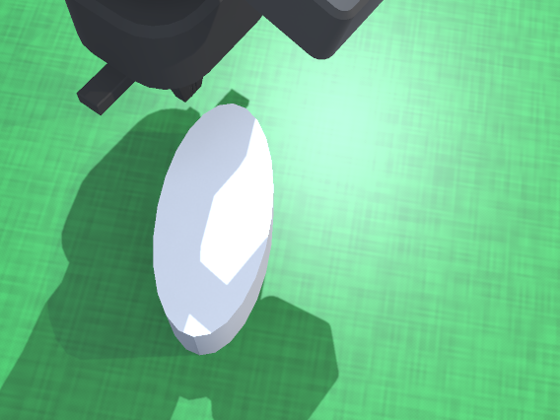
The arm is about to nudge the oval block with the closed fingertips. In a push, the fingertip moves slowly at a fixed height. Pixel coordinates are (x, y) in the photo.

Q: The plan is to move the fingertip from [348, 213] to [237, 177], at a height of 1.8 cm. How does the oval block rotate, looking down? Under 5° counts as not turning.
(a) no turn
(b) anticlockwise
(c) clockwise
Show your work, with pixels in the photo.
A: In the photo, it goes mostly left.
The center of mass is at [216, 225]. Projected to the push's height, it's at [215, 219].
The push's line passes above the center of mass.
Pushing left, above the center of mass, turns it counterclockwise.
Answer: b
